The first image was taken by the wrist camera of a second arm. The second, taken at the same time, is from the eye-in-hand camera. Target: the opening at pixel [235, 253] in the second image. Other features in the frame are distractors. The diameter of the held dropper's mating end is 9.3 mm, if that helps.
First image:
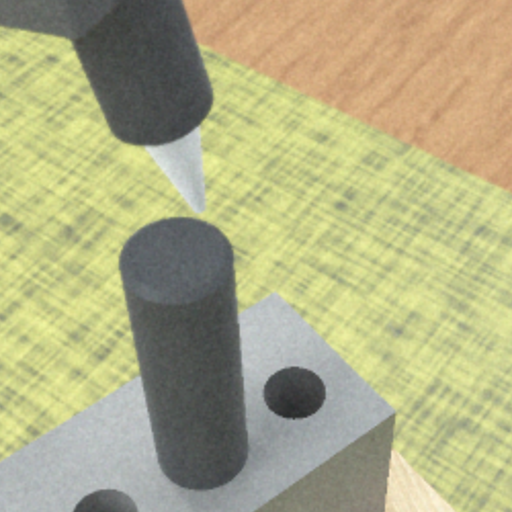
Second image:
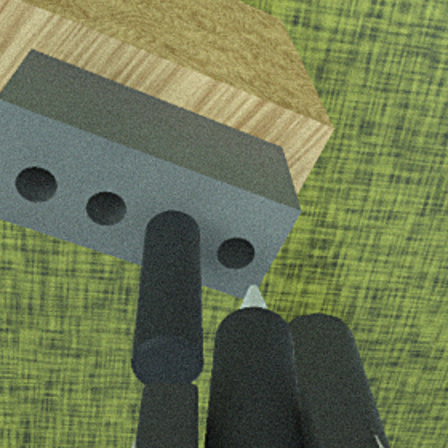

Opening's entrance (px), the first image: (294, 392)
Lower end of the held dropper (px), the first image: (199, 208)
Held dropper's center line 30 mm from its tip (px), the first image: (134, 40)
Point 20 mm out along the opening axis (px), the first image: (293, 316)
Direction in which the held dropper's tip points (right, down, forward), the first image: [0.20, 0.59, 0.78]
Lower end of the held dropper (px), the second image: (253, 288)
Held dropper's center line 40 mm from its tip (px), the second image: (253, 420)
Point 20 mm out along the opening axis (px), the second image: (241, 302)
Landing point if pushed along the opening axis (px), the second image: (241, 203)
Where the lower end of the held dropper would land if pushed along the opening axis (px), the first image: (215, 351)
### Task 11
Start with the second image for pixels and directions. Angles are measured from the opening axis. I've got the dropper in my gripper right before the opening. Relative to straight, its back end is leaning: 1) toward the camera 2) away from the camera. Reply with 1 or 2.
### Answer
1
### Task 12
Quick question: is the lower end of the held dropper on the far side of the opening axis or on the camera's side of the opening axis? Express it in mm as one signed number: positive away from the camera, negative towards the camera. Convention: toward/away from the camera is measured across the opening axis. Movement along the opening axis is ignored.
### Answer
-15
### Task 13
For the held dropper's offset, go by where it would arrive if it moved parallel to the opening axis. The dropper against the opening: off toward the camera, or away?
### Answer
toward the camera
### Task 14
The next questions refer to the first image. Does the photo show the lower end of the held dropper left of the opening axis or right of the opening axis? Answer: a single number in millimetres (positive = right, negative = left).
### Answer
-12
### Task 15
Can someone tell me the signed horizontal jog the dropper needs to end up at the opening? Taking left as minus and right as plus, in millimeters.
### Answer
+12 mm
